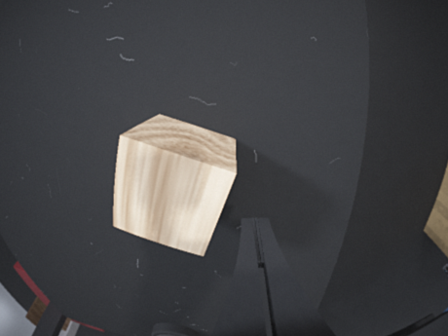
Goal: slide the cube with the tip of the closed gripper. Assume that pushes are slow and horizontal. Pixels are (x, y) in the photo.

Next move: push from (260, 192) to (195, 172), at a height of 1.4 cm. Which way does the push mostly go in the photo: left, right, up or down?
left

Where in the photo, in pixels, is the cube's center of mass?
(176, 179)

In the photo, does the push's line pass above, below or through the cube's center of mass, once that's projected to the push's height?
Through it

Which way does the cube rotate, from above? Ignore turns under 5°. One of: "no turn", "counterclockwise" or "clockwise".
no turn
